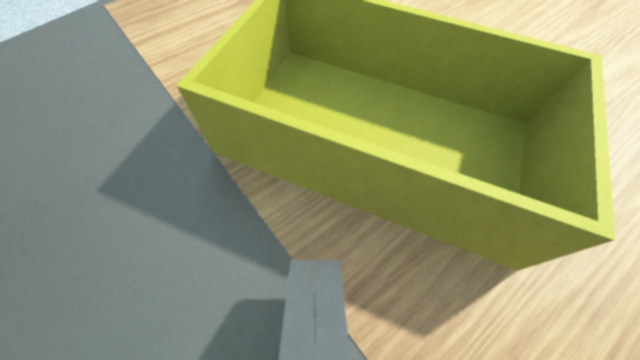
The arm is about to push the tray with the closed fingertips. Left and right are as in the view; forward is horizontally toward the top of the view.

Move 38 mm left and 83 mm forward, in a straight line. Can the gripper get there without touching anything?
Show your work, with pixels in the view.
Path of the gripper's tip: [315, 277] to [238, 99]
Height above the table: 12 mm to 12 mm
After 43 mm, a finger hits the tray at [291, 160].
Answer: No

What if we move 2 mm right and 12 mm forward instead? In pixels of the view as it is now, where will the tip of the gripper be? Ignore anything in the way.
[321, 243]

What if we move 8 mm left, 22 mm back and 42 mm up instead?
[270, 359]
